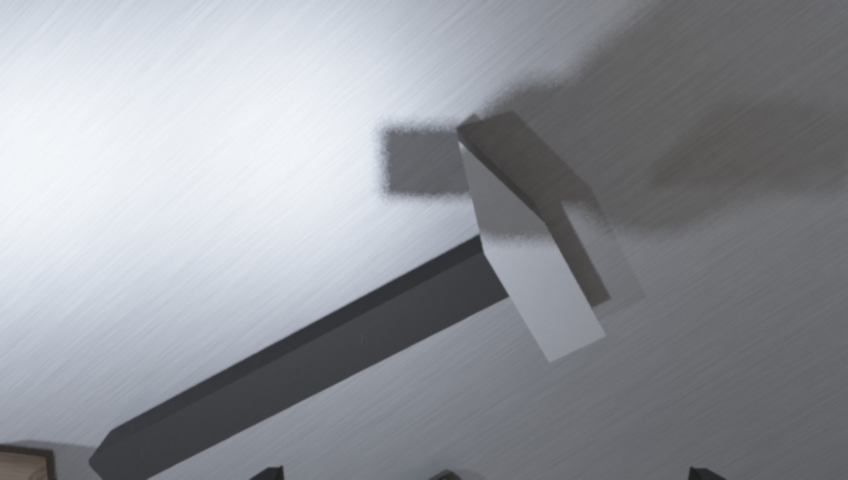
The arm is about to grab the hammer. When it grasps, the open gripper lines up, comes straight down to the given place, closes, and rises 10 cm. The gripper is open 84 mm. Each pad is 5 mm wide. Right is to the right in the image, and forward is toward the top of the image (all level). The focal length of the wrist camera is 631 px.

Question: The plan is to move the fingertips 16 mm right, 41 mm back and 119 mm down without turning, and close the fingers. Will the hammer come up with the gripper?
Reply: No.

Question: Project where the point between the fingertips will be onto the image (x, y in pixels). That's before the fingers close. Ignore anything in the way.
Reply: (500, 349)

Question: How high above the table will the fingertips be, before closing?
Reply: 5 mm
